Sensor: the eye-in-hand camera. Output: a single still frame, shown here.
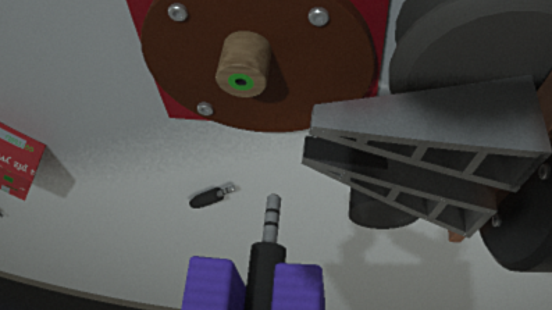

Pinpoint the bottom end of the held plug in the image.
(274,196)

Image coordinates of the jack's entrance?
(240,82)

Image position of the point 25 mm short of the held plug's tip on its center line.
(264,293)

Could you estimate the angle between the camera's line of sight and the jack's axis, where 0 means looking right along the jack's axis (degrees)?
51.8°

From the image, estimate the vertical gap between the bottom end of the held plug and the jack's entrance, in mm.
46.8 mm

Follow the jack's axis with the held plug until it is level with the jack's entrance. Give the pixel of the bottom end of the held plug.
(290,55)

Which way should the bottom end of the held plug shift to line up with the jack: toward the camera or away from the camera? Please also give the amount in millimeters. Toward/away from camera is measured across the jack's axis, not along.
away, 16.8 mm

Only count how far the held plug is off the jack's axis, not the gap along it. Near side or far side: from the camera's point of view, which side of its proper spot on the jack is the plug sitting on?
Near side

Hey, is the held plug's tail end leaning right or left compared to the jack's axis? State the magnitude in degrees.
left, 0.6°

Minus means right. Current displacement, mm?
-14.0 mm

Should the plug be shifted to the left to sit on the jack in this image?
Yes

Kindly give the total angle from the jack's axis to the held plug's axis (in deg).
2.3°

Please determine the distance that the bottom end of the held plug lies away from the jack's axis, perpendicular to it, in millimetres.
21.9 mm
